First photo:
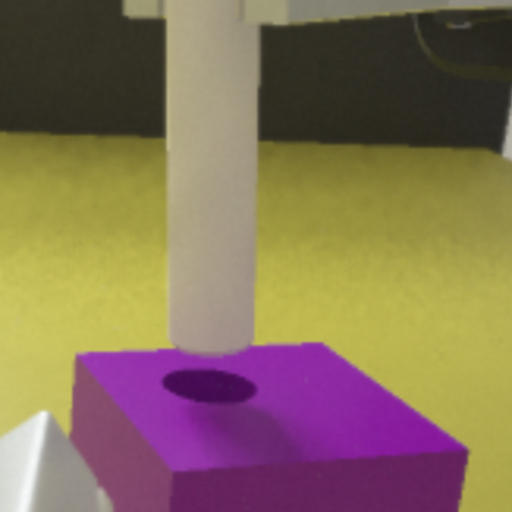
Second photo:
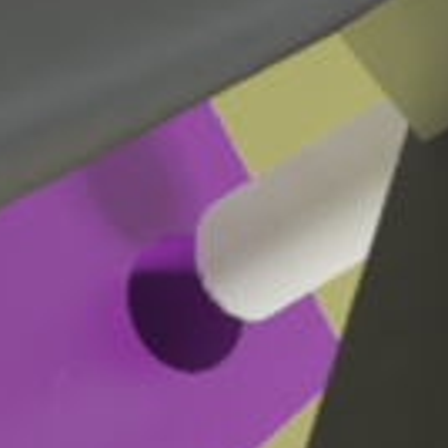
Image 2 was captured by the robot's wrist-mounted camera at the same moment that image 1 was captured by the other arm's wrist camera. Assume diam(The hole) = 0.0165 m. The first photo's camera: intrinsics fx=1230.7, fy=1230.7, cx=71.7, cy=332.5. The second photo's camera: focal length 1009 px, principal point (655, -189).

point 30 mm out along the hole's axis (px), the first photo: (227, 215)
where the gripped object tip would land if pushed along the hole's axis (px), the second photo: (190, 293)
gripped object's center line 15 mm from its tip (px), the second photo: (337, 199)
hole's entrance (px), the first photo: (209, 385)
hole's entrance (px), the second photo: (188, 300)
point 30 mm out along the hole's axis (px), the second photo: (373, 175)
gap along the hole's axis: 7.9 mm
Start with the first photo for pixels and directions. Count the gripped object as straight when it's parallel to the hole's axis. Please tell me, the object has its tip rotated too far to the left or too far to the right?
Too far to the right.
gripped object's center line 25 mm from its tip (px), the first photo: (211, 198)
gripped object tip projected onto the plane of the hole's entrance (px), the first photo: (206, 387)
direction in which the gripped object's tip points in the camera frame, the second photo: [-0.84, 0.53, 0.13]
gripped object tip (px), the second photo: (237, 261)
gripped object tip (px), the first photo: (211, 343)
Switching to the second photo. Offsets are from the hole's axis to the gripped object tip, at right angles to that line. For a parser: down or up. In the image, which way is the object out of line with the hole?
up
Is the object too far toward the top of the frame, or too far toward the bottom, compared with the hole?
Too far toward the top
